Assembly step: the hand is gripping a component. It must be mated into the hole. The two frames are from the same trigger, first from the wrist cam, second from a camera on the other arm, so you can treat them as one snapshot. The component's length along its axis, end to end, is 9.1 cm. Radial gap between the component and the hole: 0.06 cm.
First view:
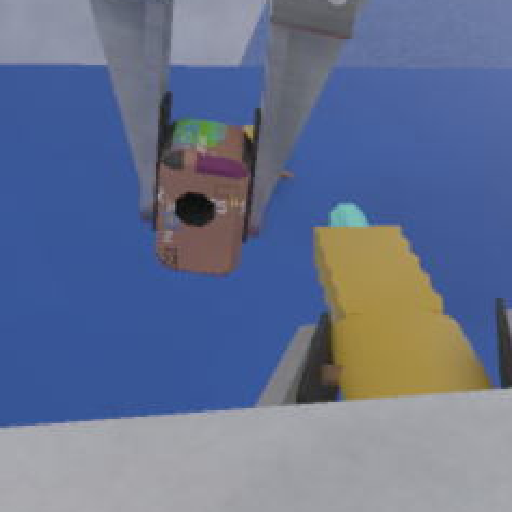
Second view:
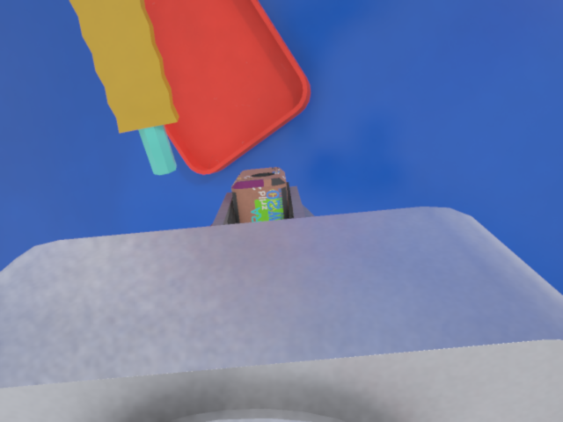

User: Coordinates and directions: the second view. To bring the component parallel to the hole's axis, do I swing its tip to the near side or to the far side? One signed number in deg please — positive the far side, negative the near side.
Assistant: -12
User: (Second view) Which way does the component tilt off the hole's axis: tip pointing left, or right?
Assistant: Right
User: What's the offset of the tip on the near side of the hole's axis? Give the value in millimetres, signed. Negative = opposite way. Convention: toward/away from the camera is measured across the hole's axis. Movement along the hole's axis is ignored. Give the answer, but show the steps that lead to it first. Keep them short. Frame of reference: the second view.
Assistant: The second view: tip at (165, 170), hole at (263, 174)
The first view: tip at (346, 219), hole at (194, 209)
Let g be the gap along the axis, d the offset away from the second view's camera, and s the offset to the right in the second view
s ≈ -33.4 mm
In the second view it looks 4.8 mm out along the axis: 0.99 g + 0.16 d + 0.02 s = 4.8
In the first view it looks -4.6 mm out along the axis: 0.53 g + 0.82 d + 0.22 s = -4.6
Solving: g = 5.6 mm, d = -0.2 mm
Answer: 0.2
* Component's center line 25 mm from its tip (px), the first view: (364, 261)
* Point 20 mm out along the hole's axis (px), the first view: (186, 260)
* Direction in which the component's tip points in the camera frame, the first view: [-0.25, -0.48, 0.84]
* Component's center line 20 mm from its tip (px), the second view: (146, 112)
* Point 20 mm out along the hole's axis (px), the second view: (256, 118)
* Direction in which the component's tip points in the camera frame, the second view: [0.15, 0.87, 0.48]
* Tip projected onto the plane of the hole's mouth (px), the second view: (168, 186)
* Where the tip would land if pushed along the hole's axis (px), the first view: (344, 206)
